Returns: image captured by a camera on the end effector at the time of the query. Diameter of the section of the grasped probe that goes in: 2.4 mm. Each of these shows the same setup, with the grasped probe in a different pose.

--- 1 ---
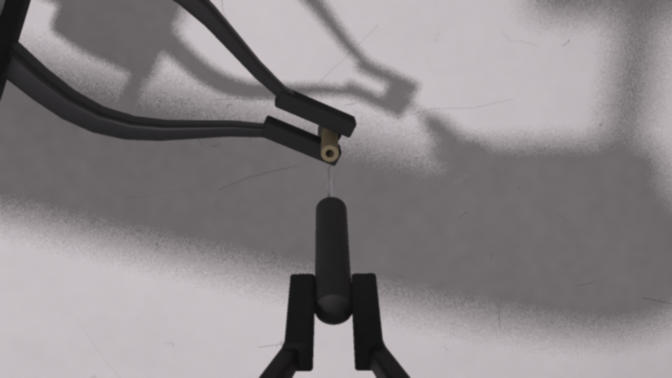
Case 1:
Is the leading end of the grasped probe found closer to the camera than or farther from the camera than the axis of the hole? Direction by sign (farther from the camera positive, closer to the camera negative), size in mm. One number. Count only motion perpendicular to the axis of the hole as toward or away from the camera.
1.1

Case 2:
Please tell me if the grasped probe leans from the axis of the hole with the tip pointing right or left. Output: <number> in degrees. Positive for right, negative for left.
-1

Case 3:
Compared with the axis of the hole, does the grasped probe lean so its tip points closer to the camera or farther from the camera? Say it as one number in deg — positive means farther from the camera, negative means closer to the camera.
-4

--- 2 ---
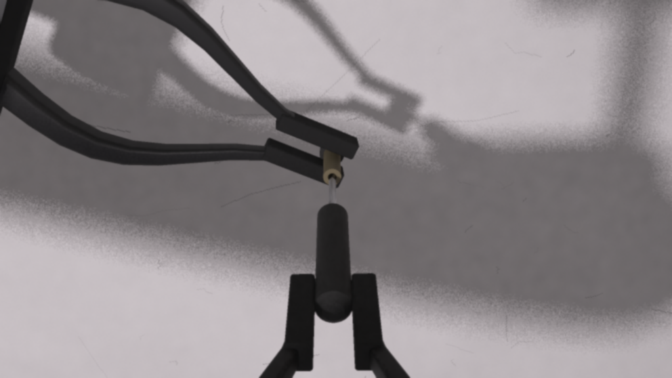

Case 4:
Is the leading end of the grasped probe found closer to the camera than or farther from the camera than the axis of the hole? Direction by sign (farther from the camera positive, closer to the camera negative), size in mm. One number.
0.0

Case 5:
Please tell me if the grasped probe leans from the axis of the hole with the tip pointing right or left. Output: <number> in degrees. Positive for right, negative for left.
0

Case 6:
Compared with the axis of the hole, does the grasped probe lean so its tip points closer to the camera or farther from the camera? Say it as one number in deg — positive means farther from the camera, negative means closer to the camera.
0

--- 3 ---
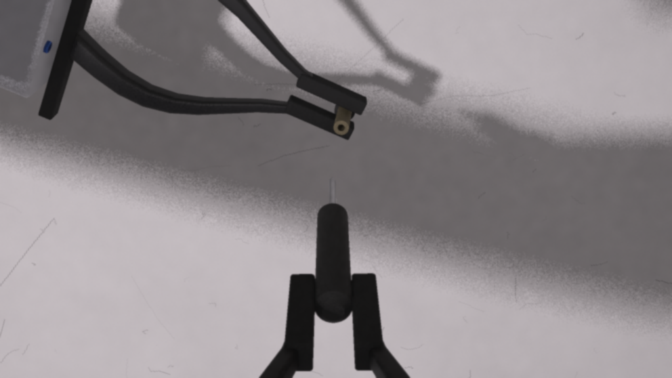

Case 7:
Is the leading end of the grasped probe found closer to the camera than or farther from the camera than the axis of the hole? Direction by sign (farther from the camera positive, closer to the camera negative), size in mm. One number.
-0.9

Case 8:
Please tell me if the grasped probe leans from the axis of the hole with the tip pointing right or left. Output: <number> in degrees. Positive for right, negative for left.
-5

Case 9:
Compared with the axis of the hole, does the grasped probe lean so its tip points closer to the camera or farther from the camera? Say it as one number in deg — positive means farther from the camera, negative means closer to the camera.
1

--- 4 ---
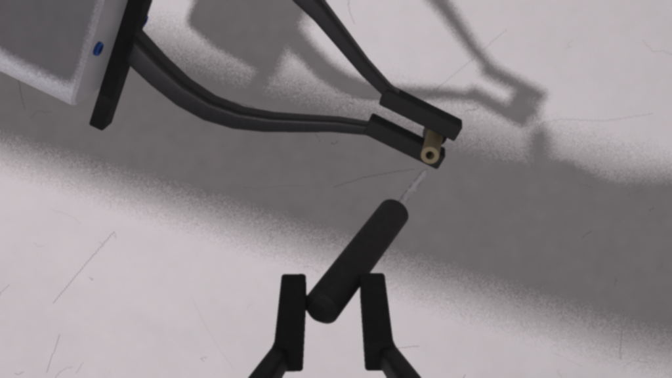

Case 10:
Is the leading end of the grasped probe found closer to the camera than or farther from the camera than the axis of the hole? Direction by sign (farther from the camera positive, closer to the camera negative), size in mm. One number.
1.5

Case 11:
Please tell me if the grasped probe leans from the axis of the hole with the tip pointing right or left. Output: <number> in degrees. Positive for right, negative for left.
13

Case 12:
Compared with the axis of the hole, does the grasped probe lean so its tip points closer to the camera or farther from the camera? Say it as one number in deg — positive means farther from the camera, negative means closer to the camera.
-8

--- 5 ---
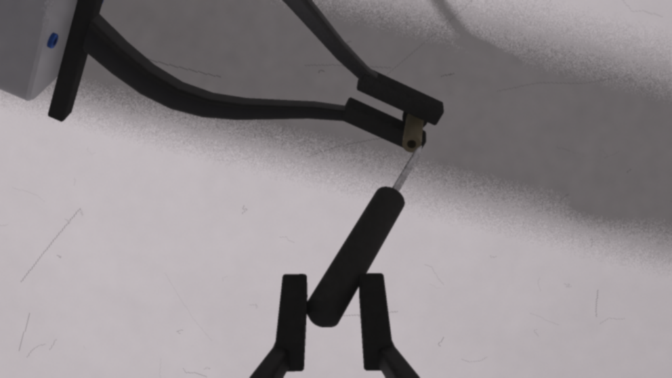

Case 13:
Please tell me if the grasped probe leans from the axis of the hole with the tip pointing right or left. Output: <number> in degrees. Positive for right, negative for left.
15

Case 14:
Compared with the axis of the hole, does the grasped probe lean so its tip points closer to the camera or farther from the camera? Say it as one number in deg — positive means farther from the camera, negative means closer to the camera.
-9

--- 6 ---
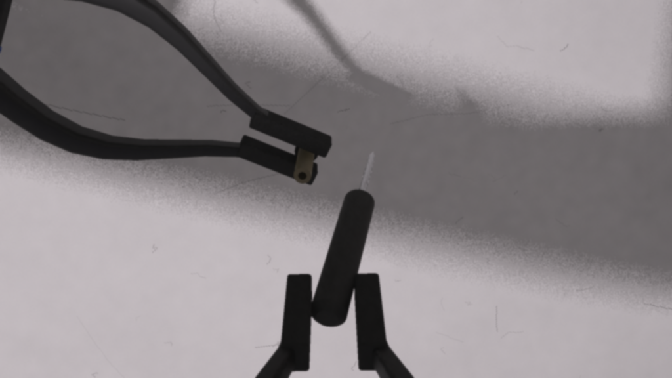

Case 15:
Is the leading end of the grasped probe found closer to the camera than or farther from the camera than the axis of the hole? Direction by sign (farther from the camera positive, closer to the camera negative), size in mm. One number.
-14.1

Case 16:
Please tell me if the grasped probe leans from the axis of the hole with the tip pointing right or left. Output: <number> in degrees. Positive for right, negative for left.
8

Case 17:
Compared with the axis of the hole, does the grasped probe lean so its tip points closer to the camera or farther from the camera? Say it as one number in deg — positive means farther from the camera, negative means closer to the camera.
-8

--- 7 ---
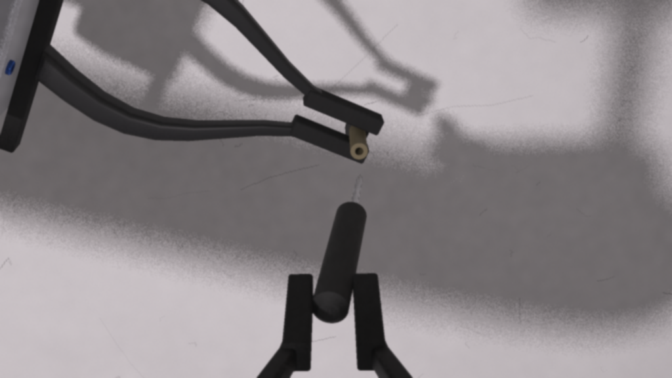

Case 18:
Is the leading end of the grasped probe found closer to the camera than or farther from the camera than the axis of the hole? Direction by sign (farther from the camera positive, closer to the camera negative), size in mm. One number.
4.1

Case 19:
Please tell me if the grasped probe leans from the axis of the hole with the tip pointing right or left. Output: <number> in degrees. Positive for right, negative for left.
8

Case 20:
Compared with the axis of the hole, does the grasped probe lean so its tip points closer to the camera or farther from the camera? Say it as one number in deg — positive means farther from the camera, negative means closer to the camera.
0

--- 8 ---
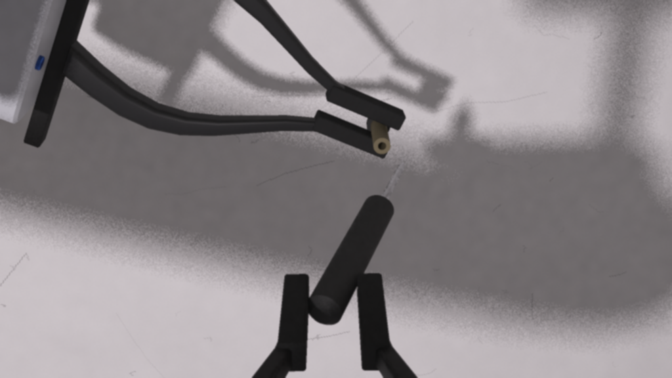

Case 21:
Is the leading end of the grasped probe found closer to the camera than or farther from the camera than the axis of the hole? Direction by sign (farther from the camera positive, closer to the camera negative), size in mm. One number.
-0.3

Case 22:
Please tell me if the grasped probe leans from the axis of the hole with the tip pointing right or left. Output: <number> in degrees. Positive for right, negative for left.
21

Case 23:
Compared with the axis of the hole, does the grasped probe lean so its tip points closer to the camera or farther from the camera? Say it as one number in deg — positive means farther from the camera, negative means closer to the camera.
-2
